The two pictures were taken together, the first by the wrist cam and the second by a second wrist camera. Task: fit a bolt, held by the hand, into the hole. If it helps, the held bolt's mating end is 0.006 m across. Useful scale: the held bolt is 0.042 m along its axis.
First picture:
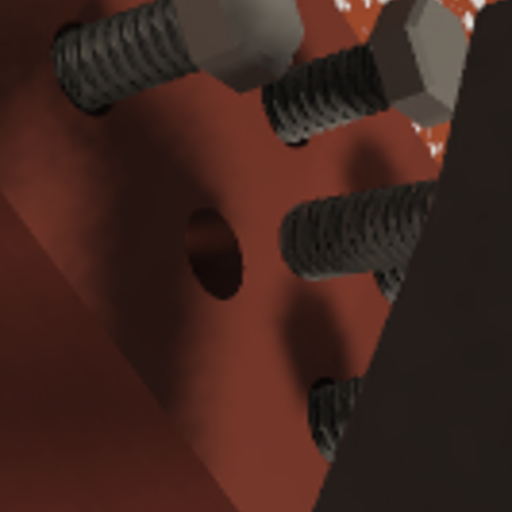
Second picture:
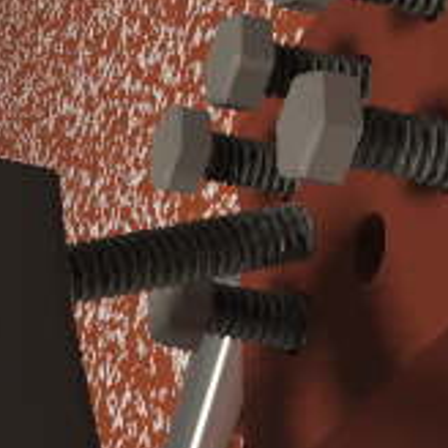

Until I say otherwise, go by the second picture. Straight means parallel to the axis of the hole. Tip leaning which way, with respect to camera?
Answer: Away from the camera.

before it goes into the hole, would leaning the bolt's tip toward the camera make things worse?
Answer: no

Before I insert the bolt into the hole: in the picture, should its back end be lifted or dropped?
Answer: Lifted

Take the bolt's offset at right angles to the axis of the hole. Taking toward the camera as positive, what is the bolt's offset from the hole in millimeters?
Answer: 1.3 mm
